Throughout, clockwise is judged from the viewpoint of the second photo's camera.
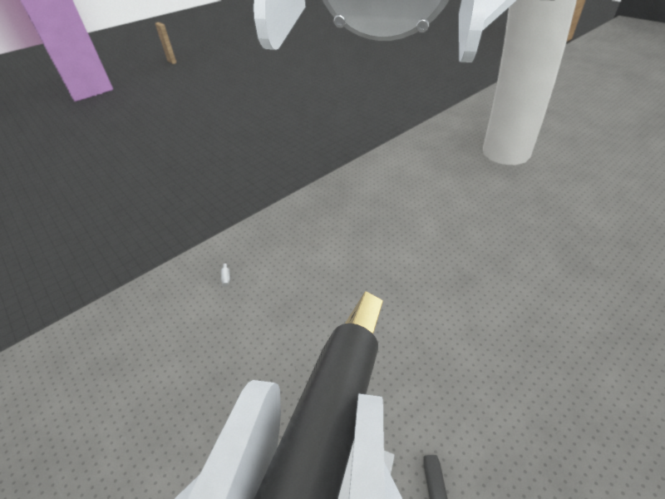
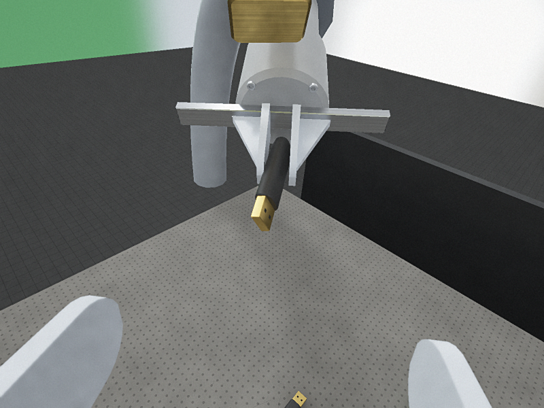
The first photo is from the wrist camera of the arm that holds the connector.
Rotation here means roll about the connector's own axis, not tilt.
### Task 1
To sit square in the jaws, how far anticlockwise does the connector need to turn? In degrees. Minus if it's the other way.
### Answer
-22
